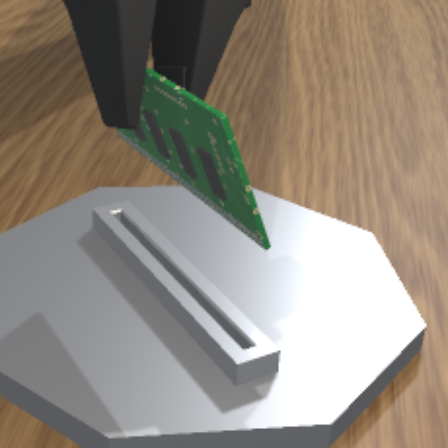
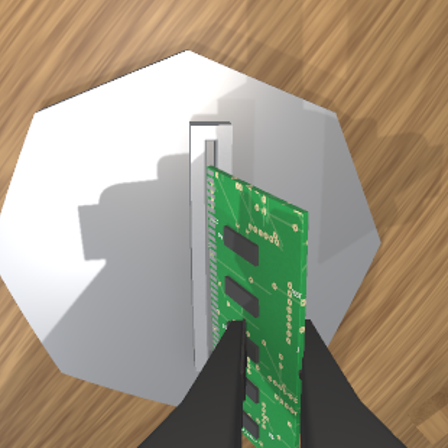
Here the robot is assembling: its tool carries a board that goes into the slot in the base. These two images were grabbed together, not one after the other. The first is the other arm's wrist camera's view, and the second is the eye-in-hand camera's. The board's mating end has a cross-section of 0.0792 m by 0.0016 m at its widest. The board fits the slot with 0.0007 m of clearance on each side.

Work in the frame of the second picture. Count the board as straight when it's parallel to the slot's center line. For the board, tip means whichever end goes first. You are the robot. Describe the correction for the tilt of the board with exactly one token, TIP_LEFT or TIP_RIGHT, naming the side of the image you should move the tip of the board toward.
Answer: TIP_RIGHT
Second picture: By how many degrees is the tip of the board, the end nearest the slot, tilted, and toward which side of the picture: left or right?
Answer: 21.1° to the left
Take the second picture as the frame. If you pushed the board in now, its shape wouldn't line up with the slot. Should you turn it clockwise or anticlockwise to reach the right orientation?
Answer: Turn it clockwise.
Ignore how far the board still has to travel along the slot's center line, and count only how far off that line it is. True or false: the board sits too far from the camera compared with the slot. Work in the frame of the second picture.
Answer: False
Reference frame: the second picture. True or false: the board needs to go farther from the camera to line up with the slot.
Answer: True
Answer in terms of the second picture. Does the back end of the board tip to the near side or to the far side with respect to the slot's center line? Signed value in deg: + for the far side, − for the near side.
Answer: +5.5
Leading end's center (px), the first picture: (186, 186)
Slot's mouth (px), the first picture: (175, 270)
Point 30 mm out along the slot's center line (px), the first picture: (177, 177)
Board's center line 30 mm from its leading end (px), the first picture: (151, 96)
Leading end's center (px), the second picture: (213, 300)
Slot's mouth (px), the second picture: (211, 261)
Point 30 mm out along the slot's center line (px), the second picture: (224, 306)
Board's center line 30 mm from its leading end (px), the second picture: (275, 353)
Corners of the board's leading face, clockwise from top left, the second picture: (206, 172), (212, 171), (220, 399), (215, 400)
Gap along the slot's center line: 27.0 mm
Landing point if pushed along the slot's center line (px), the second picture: (203, 260)
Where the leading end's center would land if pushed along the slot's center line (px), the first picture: (183, 269)
